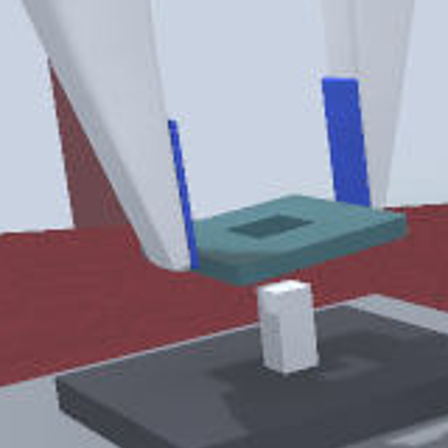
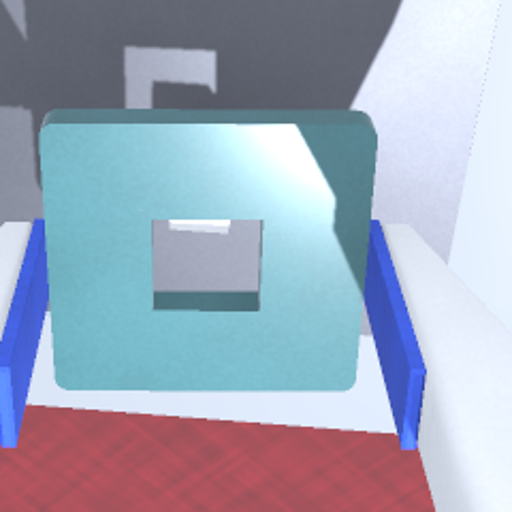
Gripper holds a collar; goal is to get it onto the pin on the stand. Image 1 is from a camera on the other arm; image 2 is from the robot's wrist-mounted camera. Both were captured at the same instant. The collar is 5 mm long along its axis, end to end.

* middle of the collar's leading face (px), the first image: (272, 246)
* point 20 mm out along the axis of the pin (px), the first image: (274, 205)

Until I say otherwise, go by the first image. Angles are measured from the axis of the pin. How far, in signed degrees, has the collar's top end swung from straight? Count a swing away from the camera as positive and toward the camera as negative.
-2.9°

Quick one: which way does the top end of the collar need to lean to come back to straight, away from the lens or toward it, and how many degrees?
Away from the lens, 2.9°
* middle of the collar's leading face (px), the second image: (206, 247)

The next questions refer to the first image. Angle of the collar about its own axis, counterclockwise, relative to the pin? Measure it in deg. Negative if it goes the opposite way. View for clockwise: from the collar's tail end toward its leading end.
2.7
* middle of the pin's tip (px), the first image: (283, 286)
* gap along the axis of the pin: 10.2 mm
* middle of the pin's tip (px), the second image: (200, 206)
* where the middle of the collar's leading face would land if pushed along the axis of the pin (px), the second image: (209, 211)
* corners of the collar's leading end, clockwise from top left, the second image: (42, 107), (373, 109), (350, 370), (59, 369)
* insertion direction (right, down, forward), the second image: [0.05, -0.43, 0.90]

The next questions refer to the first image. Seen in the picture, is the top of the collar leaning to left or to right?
left

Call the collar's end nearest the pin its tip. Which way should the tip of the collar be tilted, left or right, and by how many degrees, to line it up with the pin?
Left, 1.8 degrees
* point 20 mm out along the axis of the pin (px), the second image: (193, 282)
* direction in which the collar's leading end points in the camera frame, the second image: [0.00, -0.41, 0.91]

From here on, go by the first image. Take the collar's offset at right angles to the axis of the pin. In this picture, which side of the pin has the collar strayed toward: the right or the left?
It has strayed toward the left.

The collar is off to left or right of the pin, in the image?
Left
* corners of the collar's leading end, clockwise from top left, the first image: (139, 256), (297, 212), (411, 235), (241, 288)
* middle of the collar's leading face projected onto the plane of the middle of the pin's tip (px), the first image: (276, 287)
